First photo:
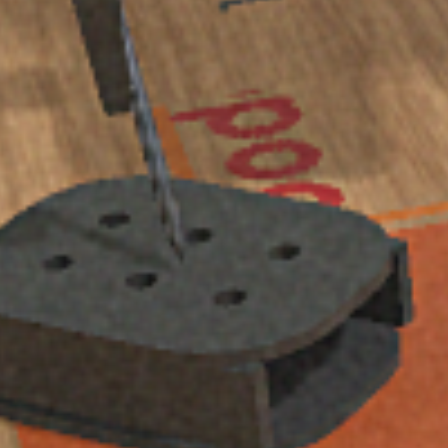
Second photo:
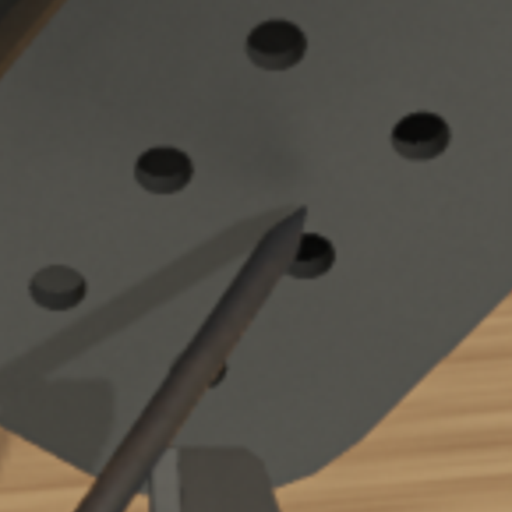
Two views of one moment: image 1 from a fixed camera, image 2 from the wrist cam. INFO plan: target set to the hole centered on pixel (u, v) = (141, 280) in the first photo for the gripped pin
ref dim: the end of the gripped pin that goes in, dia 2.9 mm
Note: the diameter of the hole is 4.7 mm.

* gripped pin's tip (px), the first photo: (183, 263)
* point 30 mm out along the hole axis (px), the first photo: (116, 82)
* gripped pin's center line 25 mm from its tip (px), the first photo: (135, 89)
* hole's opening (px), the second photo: (306, 256)
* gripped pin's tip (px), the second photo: (305, 207)
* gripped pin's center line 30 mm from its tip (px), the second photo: (111, 494)
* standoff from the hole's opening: 2 mm
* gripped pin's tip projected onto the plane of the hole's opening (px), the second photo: (303, 194)
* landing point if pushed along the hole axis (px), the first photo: (184, 273)
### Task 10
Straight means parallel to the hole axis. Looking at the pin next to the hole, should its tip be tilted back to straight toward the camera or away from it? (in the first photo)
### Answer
Its tip should be tilted back away from the camera.
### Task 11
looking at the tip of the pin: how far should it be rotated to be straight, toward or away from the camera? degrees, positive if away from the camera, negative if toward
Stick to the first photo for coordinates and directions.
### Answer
+32°
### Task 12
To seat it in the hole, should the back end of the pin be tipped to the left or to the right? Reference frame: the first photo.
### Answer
right
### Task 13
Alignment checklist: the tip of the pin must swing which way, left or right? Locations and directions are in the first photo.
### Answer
left
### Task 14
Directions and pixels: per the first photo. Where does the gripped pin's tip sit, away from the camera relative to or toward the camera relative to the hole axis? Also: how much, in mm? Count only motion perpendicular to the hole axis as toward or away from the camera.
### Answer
0 mm
